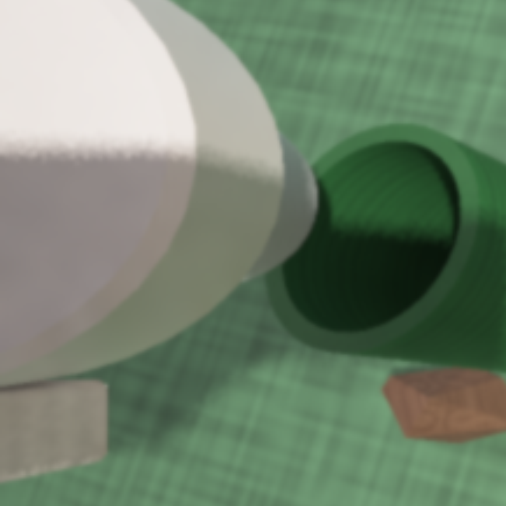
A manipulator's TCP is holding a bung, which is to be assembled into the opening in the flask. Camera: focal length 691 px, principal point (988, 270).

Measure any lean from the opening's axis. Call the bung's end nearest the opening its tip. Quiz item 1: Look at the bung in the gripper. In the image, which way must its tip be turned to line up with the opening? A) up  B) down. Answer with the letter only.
B
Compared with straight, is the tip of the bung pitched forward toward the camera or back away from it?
The tip is pitched back away from the camera.
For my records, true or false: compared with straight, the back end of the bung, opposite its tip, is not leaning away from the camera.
True
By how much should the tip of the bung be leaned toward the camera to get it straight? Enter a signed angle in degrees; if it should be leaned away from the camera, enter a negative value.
32.5°
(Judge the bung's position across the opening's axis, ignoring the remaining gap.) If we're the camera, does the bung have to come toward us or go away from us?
toward us
